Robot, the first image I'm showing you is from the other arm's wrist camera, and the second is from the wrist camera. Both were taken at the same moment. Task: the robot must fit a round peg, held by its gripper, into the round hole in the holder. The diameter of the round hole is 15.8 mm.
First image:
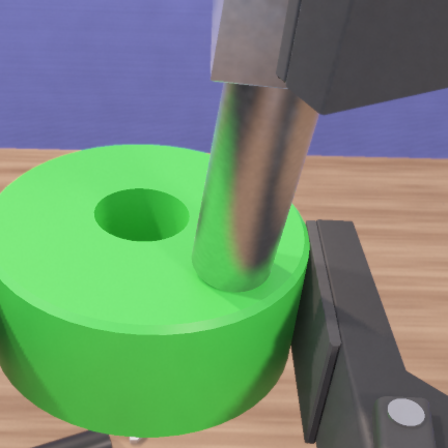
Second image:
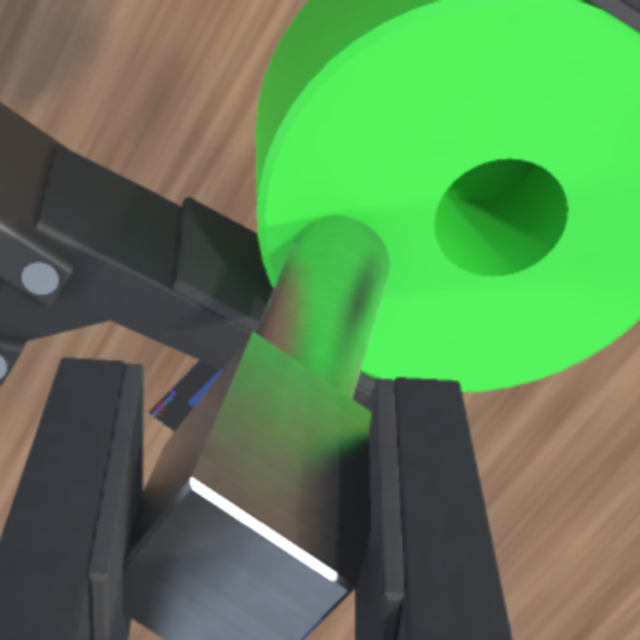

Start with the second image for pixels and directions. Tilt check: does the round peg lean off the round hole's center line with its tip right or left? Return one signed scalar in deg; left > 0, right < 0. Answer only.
-11
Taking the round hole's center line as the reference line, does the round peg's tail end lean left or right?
left
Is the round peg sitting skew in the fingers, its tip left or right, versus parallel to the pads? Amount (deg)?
10° right
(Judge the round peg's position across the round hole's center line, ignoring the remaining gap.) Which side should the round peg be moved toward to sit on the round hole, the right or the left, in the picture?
right
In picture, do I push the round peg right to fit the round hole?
Yes
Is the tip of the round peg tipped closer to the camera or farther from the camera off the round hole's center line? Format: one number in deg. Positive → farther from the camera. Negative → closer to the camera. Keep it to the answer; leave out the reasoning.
+7
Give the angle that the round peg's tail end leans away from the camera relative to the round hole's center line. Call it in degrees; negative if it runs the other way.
-7
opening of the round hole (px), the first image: (141, 213)
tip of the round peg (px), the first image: (231, 260)
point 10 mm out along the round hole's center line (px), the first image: (144, 160)
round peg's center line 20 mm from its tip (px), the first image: (255, 163)
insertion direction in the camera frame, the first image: [-0.04, 0.76, 0.64]
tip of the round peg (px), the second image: (339, 263)
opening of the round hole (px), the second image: (500, 219)
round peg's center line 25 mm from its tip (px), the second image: (302, 367)
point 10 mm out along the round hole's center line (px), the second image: (512, 263)
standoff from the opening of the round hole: 2 mm
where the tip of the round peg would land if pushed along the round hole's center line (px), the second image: (338, 256)
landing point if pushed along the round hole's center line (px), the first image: (230, 268)
